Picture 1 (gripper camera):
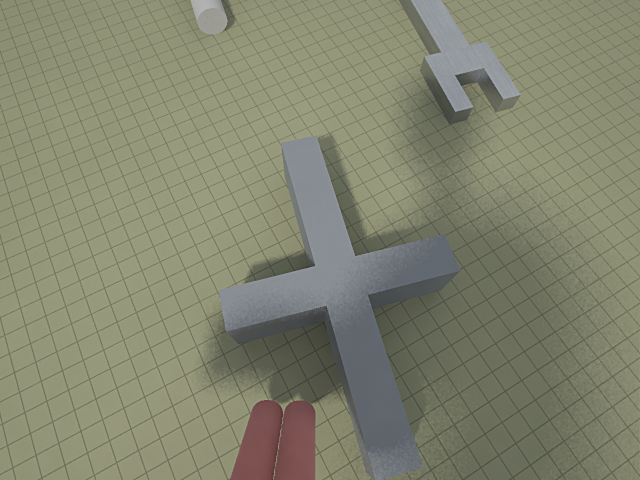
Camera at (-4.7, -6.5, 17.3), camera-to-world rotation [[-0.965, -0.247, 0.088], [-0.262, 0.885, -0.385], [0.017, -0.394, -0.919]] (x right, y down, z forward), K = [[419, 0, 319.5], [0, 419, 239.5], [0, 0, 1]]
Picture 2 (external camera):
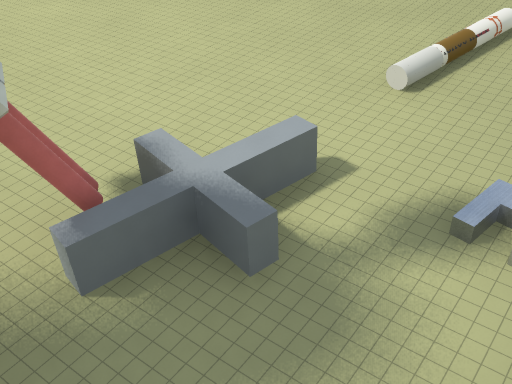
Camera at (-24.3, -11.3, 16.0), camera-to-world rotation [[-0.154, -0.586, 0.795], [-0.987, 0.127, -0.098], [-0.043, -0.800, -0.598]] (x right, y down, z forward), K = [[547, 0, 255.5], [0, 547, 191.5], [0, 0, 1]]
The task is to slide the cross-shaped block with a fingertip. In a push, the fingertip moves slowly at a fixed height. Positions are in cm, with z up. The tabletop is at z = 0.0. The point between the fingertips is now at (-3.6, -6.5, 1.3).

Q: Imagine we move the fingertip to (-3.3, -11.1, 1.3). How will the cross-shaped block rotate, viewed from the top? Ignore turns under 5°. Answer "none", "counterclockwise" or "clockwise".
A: clockwise

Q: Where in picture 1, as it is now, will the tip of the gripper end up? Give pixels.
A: (308, 287)

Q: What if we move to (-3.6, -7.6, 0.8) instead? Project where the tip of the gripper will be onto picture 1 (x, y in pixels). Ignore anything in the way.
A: (293, 380)
